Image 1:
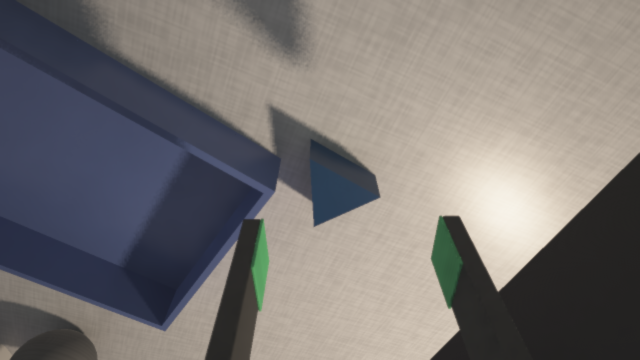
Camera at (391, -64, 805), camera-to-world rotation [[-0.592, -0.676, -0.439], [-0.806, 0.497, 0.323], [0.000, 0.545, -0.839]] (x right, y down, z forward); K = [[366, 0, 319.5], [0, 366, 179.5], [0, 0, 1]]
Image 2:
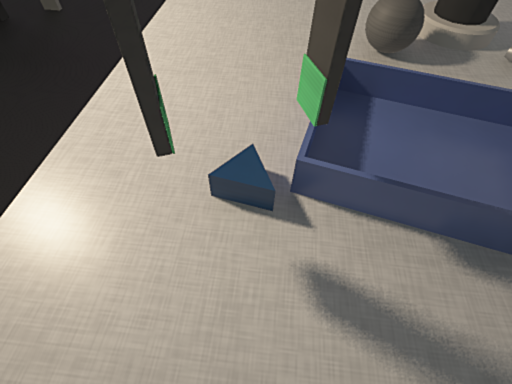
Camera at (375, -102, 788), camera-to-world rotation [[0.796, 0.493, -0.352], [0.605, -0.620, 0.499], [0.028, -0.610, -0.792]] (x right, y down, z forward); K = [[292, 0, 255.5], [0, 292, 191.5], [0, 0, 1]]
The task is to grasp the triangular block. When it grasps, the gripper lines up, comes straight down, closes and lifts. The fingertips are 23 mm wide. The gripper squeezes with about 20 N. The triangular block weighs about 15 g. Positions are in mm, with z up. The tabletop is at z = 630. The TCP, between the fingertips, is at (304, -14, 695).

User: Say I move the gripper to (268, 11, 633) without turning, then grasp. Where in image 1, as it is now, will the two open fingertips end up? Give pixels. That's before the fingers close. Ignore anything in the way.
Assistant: (286, 224) and (396, 222)

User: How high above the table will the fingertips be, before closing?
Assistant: 3 mm

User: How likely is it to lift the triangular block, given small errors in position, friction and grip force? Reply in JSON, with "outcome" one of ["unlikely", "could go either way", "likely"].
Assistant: {"outcome": "unlikely"}

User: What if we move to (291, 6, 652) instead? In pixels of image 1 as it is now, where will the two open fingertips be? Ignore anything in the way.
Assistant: (262, 217) and (388, 214)

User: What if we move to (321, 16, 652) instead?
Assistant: (208, 187) and (341, 185)

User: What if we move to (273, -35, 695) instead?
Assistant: (351, 261) and (512, 259)

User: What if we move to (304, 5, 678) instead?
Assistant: (239, 233) and (386, 231)
